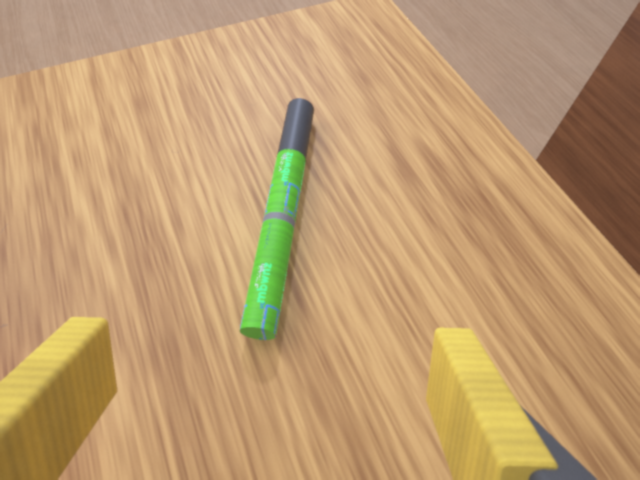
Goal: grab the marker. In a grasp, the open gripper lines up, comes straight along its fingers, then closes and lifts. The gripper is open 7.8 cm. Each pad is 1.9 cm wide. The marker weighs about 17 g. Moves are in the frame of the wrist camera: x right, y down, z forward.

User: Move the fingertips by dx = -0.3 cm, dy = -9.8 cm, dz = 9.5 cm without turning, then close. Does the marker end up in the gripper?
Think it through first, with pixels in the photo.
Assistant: Open fingertips: (203, 90) and (372, 96)
Their height above the table: 5.3 cm
Way in: clear.
Between the pads: nothing. They close 3.9 cm to the side of it.
Answer: No.

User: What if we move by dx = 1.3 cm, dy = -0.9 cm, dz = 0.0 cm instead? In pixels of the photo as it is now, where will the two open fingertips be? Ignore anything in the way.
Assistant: (165, 317) and (480, 327)

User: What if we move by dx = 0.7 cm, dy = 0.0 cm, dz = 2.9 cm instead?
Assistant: (178, 332) and (428, 339)

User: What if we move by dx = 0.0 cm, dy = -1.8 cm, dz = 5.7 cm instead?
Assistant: (184, 269) and (392, 275)

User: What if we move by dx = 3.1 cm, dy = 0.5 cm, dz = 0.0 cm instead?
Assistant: (240, 374) and (555, 383)

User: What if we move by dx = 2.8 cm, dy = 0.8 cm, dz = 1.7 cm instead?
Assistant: (241, 369) and (513, 377)

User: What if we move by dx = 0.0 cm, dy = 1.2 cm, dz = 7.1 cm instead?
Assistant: (195, 340) and (386, 345)

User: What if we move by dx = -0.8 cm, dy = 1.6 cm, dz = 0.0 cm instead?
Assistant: (81, 421) and (397, 430)

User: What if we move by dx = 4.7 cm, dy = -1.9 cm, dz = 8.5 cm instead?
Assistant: (310, 261) and (487, 266)
